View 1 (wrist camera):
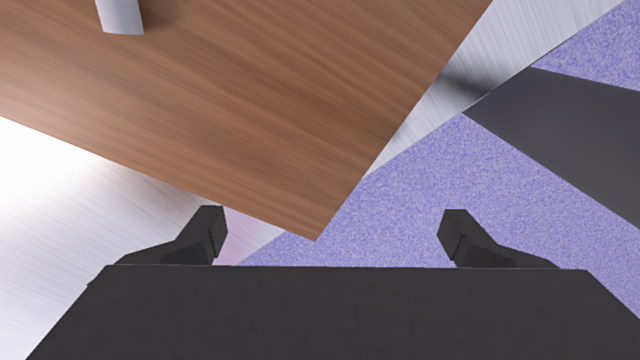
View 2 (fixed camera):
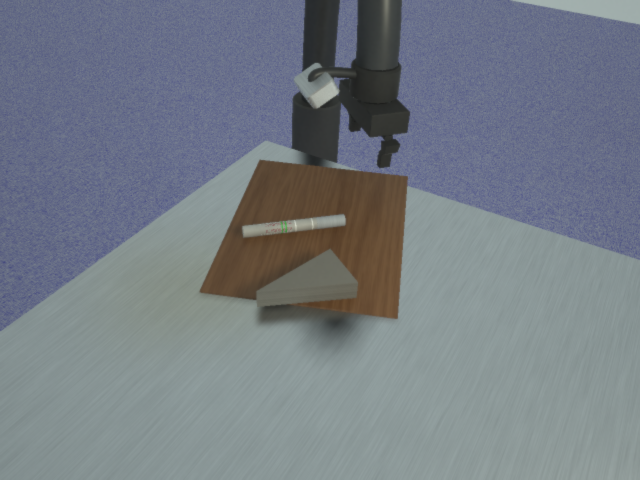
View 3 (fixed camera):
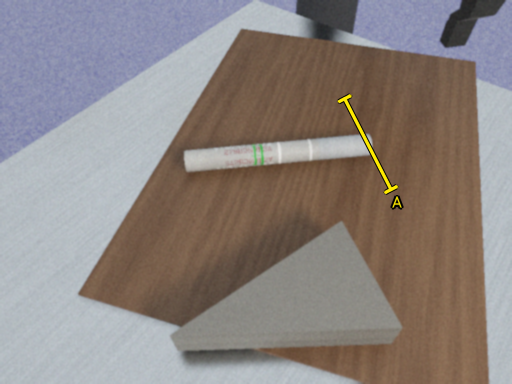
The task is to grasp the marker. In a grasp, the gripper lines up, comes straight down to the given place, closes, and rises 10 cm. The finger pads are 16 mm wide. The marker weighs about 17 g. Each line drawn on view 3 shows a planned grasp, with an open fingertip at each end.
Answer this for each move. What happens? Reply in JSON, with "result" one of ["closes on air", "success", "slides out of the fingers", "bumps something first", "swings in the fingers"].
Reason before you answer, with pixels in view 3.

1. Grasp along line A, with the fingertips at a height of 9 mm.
Open fingertips: (344, 98) and (391, 189)
Way in: clear.
The fingers overlap it by 8 mm from their tips.
Width at the pads: 15 mm
Once gripped, the pads press on it about 5° from head-on.
Weight: about 17 g
Center of mass: (278, 152), 67 mm horizontally from the middle of where it's gripped
The pads can hold that.
Answer: {"result": "success"}
